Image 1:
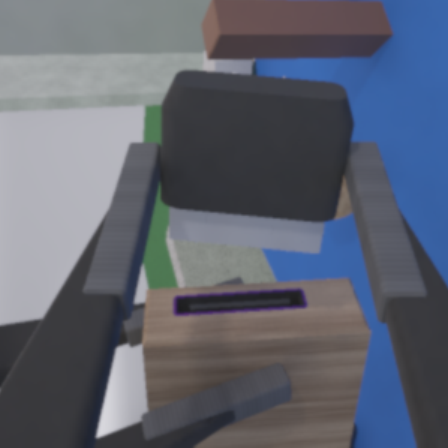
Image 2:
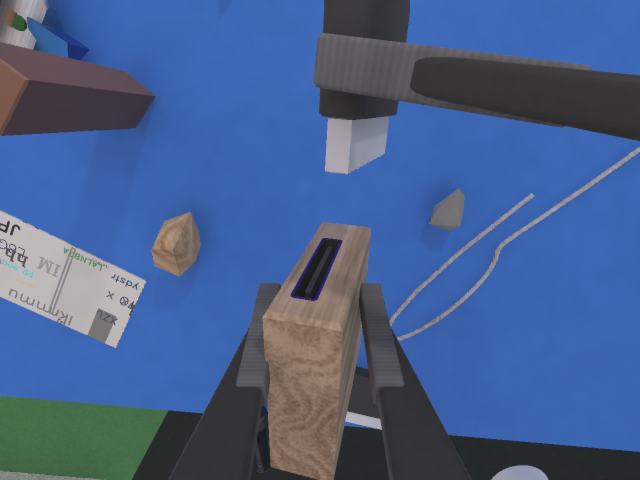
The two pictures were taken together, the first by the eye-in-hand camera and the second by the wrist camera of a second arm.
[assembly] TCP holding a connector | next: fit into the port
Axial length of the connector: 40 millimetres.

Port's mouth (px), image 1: [240, 301]
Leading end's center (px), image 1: [244, 239]
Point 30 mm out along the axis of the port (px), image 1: [243, 213]
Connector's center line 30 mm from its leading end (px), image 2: [373, 15]
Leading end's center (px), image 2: [359, 161]
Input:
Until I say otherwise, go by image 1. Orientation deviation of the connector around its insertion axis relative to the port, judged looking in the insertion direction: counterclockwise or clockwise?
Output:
clockwise
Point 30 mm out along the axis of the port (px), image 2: [323, 158]
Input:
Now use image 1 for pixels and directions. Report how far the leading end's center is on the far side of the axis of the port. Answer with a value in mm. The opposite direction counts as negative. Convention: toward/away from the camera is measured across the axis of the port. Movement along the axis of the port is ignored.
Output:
-9.2
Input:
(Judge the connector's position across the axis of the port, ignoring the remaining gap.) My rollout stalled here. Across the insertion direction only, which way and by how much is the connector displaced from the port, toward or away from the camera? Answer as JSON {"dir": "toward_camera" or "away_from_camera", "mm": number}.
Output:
{"dir": "toward_camera", "mm": 9.2}
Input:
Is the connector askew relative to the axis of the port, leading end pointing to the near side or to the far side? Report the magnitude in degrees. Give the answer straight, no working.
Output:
Far side, 1°
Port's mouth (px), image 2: [320, 264]
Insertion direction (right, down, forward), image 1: [-0.02, 0.90, 0.43]
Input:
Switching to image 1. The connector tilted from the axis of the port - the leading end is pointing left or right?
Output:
Left
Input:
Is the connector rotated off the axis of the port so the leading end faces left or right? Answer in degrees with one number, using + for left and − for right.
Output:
3
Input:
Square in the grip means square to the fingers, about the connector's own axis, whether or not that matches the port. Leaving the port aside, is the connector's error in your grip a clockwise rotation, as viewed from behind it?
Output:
Yes
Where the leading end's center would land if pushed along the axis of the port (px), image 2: [351, 270]
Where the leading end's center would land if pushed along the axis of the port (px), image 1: [241, 331]
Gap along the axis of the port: 30.0 mm
